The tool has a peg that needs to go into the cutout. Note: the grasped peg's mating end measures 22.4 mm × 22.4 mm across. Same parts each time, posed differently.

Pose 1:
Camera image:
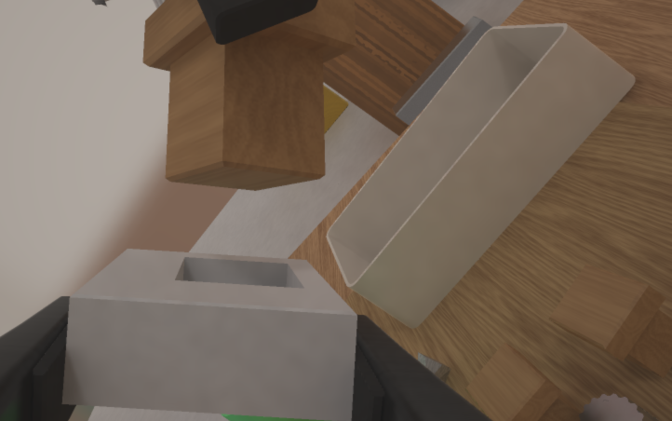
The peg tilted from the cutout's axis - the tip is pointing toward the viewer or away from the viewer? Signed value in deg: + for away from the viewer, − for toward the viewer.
-10

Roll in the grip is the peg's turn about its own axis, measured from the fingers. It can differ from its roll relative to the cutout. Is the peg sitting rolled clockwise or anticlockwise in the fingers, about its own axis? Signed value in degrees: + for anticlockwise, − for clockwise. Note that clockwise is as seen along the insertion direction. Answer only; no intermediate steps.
31

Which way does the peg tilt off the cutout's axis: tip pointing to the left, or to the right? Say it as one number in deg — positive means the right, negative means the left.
3

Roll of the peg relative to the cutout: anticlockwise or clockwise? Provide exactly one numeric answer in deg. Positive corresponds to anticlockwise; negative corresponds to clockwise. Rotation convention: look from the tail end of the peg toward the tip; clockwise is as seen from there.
31

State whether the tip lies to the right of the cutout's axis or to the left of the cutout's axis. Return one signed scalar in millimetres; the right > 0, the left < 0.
0

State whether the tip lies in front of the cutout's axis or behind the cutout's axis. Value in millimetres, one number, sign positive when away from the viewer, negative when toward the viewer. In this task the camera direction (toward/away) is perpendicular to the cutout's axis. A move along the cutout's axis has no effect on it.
-4
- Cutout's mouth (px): (237, 270)

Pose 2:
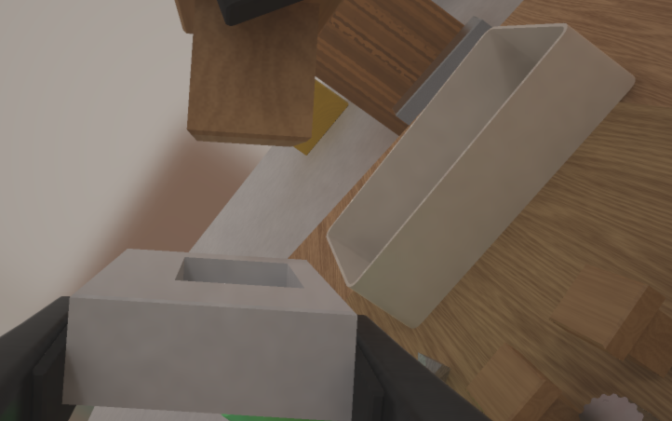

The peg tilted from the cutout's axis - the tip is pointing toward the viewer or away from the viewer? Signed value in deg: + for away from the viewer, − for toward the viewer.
0

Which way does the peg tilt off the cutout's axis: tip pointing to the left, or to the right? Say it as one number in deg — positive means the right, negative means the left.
0

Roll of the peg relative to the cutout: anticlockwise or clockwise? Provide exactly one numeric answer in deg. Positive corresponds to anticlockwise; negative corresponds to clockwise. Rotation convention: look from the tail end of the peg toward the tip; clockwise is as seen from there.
0

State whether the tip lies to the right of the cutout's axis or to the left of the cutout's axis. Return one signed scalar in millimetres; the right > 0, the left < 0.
0

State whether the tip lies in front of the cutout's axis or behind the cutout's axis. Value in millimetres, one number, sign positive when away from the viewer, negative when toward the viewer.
0
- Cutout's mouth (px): (237, 270)

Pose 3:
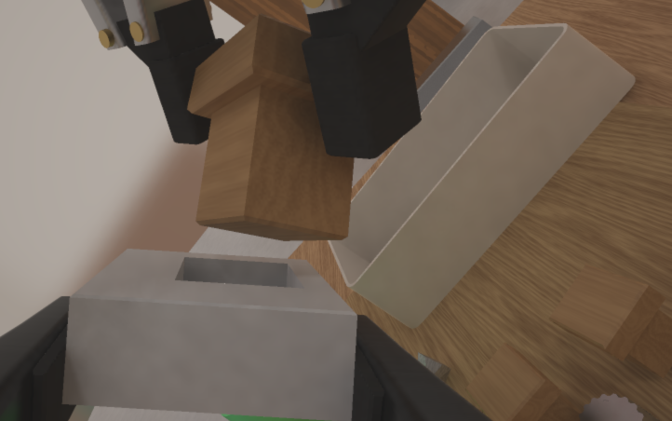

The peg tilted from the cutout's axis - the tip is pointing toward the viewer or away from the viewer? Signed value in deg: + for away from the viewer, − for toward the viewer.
-13

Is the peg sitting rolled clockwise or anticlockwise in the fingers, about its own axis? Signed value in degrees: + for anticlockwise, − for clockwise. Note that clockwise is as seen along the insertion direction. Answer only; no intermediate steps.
-19

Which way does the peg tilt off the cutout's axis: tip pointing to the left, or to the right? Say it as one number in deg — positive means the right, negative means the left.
-4

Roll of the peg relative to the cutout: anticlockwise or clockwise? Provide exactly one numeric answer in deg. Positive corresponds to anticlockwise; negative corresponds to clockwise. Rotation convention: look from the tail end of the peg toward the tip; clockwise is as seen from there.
24

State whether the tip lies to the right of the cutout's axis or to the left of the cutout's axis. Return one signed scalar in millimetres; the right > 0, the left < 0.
5
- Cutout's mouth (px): (237, 270)

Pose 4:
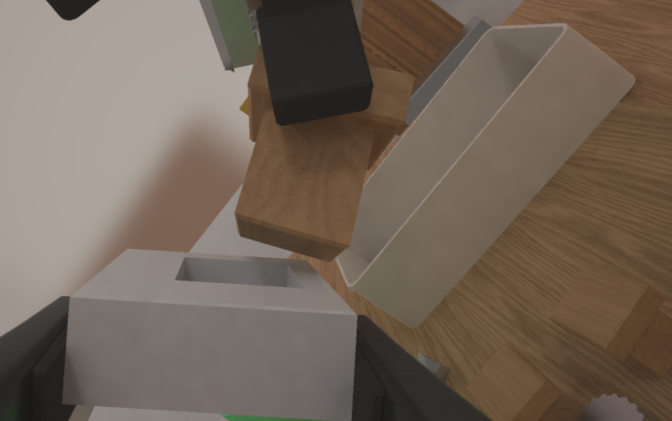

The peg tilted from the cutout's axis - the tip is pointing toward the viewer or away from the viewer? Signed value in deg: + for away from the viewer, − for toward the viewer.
-17

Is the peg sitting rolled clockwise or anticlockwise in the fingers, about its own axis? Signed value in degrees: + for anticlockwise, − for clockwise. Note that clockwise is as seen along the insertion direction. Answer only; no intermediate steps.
8

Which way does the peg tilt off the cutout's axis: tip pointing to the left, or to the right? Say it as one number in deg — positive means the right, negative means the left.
-12

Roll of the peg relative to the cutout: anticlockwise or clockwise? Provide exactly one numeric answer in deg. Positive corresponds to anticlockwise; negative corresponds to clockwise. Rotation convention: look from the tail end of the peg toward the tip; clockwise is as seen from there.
-7

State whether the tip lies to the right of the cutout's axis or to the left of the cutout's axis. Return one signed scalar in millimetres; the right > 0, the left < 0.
10

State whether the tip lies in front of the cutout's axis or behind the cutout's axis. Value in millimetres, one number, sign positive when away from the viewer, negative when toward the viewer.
6
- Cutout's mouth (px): (237, 270)

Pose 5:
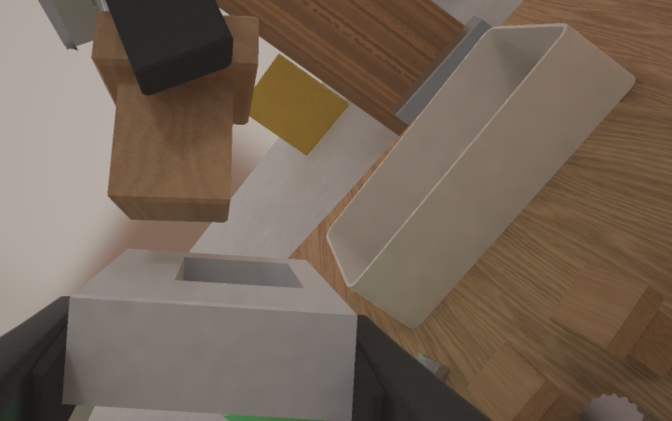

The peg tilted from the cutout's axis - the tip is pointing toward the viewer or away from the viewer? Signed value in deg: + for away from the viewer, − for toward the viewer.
-15

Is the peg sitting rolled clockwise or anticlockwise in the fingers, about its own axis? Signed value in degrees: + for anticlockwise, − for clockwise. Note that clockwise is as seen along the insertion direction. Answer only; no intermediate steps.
0

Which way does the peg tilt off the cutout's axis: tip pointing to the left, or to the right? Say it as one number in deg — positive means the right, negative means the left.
1

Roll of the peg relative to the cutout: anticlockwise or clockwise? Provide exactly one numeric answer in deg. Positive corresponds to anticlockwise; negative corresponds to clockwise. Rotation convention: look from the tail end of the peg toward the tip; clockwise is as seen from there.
0

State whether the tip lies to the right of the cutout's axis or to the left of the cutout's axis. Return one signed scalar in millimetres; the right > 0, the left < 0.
-14

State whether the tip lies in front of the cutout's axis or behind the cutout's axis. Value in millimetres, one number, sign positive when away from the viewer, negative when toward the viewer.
1
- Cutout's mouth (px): (237, 270)

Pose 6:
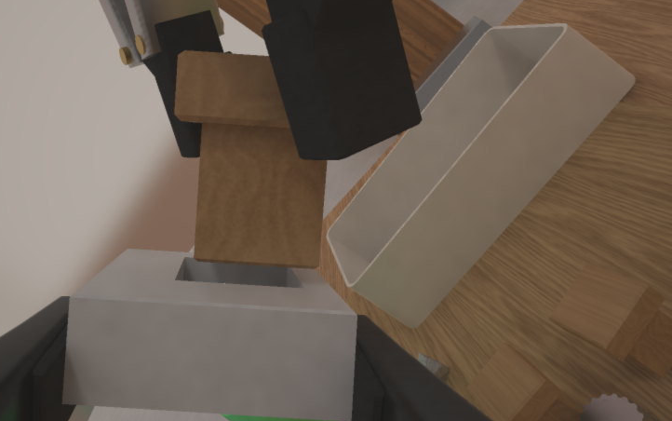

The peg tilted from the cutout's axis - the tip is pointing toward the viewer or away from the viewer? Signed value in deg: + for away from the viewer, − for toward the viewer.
5

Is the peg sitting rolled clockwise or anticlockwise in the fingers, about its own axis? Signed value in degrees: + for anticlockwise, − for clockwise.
-26

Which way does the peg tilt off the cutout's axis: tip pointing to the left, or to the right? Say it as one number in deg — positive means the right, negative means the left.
0

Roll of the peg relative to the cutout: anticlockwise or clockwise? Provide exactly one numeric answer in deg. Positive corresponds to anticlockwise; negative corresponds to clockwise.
0

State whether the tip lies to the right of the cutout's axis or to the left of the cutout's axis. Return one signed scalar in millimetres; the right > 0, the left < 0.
3

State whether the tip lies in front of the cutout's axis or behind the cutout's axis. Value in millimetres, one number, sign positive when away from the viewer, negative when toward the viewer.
0
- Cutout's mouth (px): (237, 270)
